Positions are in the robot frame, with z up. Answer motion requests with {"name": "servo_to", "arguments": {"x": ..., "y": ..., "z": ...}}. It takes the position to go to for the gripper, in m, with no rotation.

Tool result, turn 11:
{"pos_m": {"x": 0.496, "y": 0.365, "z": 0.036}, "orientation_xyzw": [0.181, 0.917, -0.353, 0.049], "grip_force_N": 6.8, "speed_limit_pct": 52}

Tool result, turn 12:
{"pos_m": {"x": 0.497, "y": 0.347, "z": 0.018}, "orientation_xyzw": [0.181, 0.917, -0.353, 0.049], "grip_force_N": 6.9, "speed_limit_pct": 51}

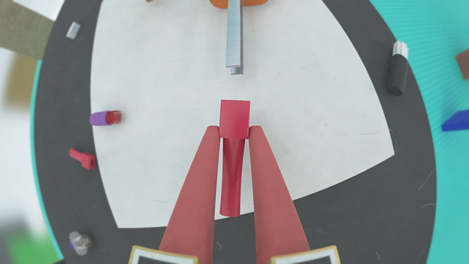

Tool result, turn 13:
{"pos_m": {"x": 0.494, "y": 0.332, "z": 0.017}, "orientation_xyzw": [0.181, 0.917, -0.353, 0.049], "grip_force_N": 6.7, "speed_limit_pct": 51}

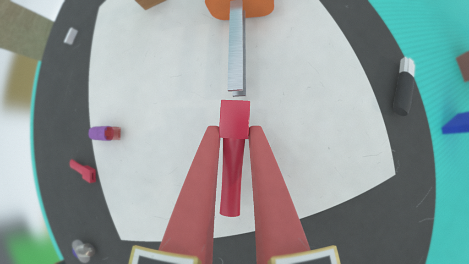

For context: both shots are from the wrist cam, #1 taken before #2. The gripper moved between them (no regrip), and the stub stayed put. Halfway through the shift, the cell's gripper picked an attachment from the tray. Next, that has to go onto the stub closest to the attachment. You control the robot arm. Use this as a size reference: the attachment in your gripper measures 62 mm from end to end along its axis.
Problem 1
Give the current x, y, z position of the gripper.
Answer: {"x": 0.494, "y": 0.332, "z": 0.017}
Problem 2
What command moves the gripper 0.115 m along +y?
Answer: {"name": "servo_to", "arguments": {"x": 0.494, "y": 0.447, "z": 0.017}}
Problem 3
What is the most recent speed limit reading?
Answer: 51%
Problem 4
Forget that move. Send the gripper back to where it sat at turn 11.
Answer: {"name": "servo_to", "arguments": {"x": 0.496, "y": 0.365, "z": 0.036}}
